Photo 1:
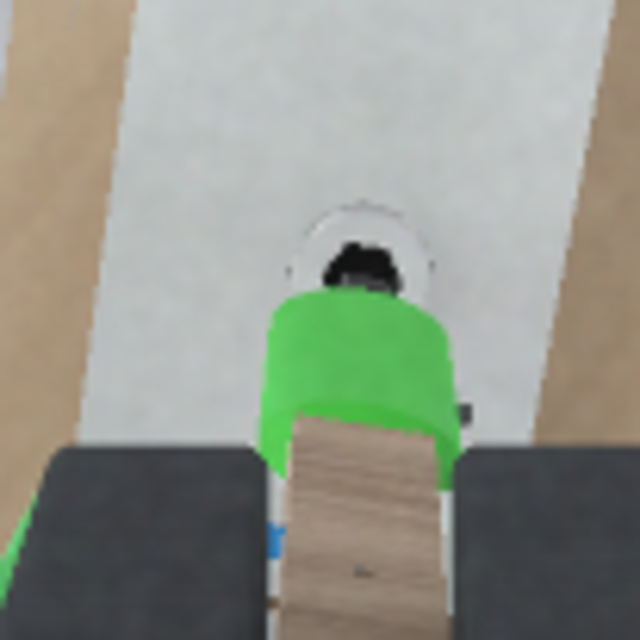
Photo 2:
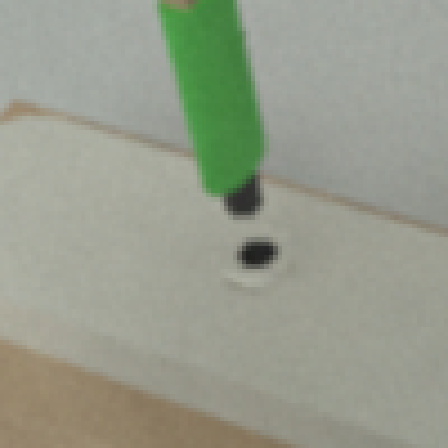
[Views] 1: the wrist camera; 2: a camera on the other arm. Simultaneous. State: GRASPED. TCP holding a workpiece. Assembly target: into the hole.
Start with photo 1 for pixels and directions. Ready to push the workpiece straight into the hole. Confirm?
Yes. It's lined up and straight, so push it straight in.
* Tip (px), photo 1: (360, 308)
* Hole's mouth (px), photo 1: (362, 280)
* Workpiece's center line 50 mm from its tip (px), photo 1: (360, 542)
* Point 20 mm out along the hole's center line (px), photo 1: (363, 356)
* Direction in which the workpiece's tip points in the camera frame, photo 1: [0.00, -0.36, 0.93]
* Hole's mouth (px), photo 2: (257, 253)
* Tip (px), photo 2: (244, 205)
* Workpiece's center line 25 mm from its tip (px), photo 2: (208, 49)
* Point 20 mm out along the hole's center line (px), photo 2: (232, 138)
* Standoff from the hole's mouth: 8.8 mm
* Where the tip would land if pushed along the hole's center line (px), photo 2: (255, 254)
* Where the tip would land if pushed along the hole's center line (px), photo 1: (359, 277)
